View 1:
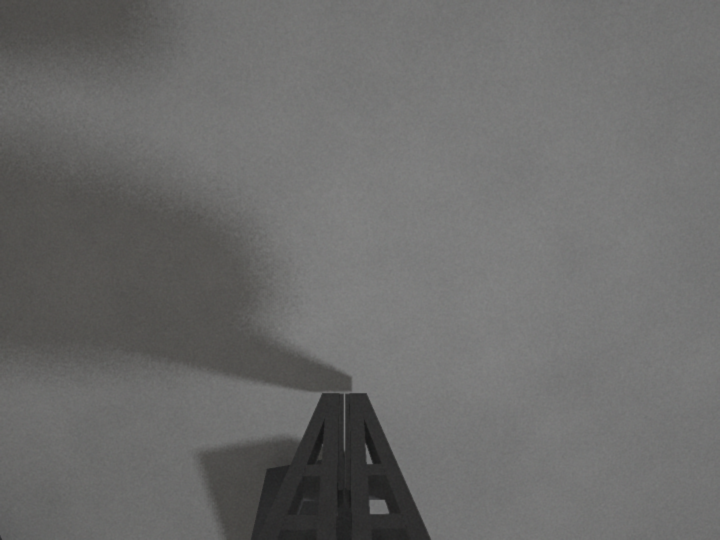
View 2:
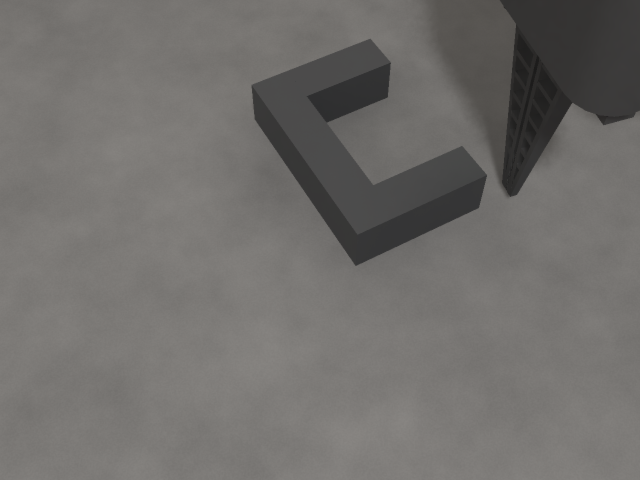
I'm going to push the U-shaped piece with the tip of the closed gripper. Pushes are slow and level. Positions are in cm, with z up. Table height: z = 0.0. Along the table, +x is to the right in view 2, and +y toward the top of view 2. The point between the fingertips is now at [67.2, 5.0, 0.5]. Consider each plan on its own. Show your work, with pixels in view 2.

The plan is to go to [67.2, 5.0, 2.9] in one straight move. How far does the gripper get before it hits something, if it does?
Path of the gripper's tip: [509, 189] to [517, 160]
Height above the table: 0.5 cm to 2.9 cm
Nothing is in the way.
Answer: All the way

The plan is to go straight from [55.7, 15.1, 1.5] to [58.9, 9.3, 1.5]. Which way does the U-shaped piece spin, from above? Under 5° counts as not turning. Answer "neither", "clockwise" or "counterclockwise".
Center of mass: [349, 151]
Path: [294, 43] to [350, 116]
Looking along the push, its line passes 1.2 cm left of the center of mass.
Pushing on the left turns it clockwise.
Answer: clockwise

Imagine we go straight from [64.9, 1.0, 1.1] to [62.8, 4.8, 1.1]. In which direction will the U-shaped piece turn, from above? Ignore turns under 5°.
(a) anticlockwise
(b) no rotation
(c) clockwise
Center of mass: [349, 151]
Path: [477, 245] to [428, 184]
Looking along the push, its line passes 2.5 cm right of the center of mass.
Pushing on the right turns it counterclockwise.
Answer: a
